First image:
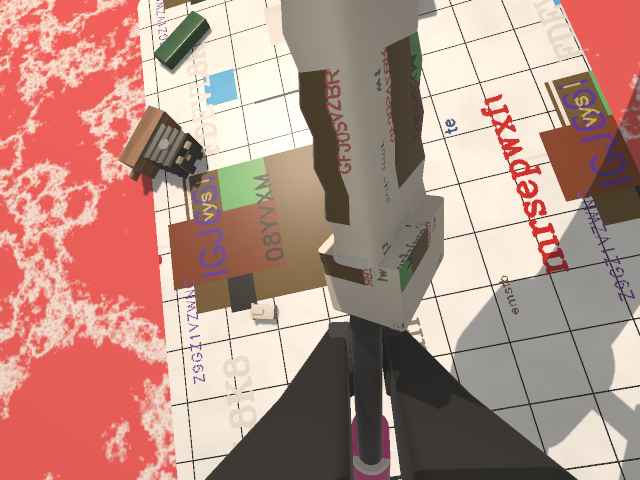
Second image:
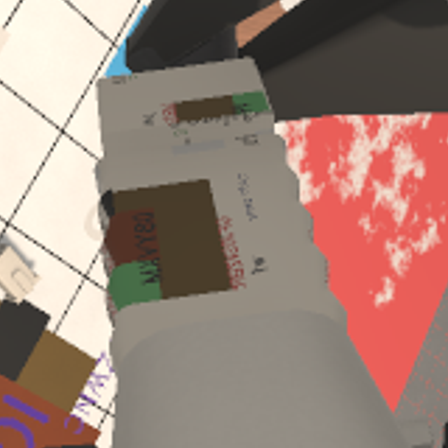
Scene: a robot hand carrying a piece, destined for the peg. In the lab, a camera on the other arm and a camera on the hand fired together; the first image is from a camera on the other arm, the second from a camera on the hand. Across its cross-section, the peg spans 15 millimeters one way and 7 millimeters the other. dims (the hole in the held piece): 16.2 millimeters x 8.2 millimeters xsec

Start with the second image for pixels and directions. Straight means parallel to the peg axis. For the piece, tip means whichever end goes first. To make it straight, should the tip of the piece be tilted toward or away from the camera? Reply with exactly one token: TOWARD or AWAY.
AWAY
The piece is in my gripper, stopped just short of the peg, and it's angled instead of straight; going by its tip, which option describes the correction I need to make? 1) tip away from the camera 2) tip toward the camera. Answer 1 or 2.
1
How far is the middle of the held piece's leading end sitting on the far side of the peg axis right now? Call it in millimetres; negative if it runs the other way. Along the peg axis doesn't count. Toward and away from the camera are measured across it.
-4.5
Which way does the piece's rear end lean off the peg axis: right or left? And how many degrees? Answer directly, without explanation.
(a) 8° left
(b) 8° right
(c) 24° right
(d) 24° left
b
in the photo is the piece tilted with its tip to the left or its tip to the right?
left
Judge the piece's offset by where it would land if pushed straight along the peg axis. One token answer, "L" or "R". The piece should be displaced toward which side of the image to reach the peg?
R
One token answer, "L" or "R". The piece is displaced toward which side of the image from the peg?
L
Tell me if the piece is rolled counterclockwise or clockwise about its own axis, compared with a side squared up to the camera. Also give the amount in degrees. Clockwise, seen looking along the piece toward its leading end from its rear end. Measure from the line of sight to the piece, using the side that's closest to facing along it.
clockwise, 5°
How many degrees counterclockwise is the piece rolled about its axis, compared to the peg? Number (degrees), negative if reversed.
-26
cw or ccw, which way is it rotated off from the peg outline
cw
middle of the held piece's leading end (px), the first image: (390, 281)
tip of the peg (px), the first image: (365, 309)
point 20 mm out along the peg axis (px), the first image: (363, 232)
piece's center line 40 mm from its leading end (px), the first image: (367, 79)
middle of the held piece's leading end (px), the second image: (179, 111)
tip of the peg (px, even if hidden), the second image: (197, 110)
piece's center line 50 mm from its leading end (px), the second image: (231, 353)
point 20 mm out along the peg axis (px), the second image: (197, 181)
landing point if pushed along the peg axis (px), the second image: (180, 85)
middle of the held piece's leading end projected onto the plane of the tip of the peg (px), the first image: (390, 310)
